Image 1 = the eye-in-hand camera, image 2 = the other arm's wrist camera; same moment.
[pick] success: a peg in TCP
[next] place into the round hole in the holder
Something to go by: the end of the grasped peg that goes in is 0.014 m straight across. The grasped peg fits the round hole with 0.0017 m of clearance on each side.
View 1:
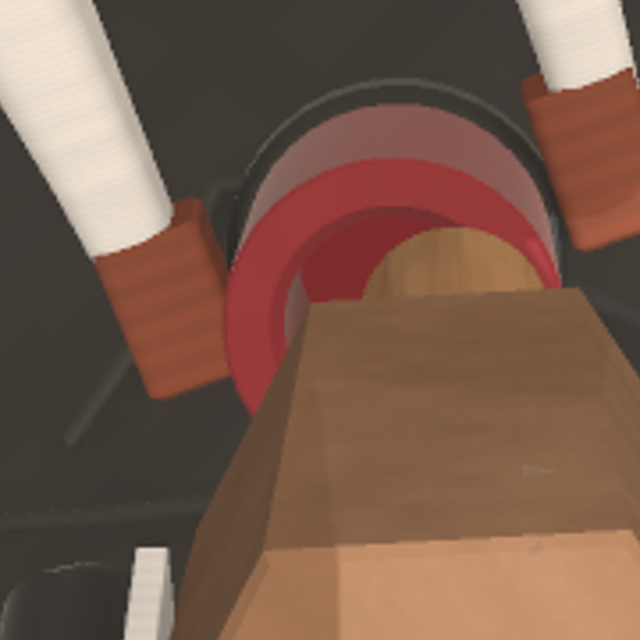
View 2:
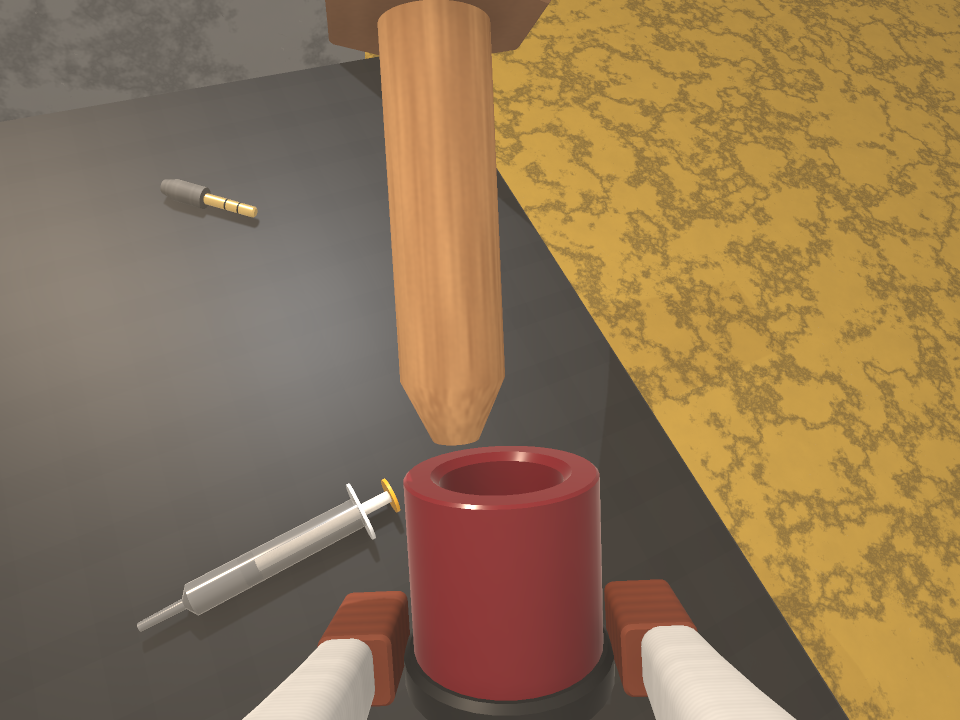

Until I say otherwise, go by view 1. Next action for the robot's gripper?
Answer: Move the peg 4.7 mm to the left and 4.1 mm toward the bottom of the picture. Then guide it straight in.

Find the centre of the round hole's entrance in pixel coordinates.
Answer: (393, 327)

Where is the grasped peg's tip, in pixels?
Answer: (453, 293)

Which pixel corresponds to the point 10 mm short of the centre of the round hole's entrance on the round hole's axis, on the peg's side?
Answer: (391, 361)

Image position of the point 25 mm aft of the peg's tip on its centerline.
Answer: (455, 381)

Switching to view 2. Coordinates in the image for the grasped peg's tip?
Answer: (456, 439)

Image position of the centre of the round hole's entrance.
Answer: (500, 471)

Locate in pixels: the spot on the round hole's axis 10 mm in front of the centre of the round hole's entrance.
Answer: (497, 400)

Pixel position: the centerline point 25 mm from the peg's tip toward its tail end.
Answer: (446, 251)

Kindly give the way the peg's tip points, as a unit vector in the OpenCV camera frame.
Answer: [0.05, 0.99, 0.13]

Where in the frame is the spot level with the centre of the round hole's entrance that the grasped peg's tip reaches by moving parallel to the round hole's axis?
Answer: (458, 477)

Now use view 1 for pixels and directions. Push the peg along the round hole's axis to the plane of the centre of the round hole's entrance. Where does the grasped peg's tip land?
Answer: (453, 276)
